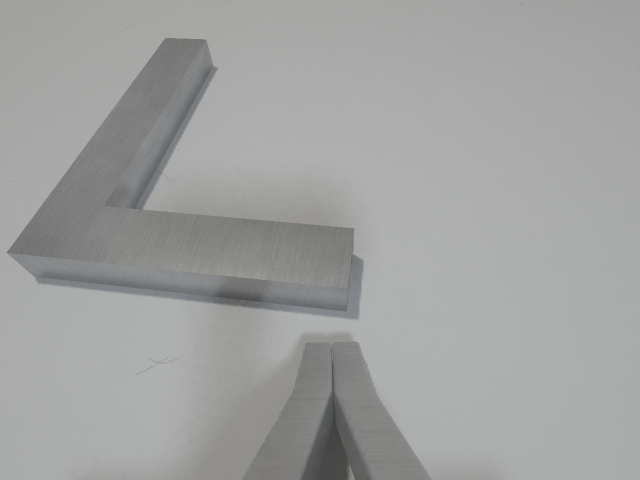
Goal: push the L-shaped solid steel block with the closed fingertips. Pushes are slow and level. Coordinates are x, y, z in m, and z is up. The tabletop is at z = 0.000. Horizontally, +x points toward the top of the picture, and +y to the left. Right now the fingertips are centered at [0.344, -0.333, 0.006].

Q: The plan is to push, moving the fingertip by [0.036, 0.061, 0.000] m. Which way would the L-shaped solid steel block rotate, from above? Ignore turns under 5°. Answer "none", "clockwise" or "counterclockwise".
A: none
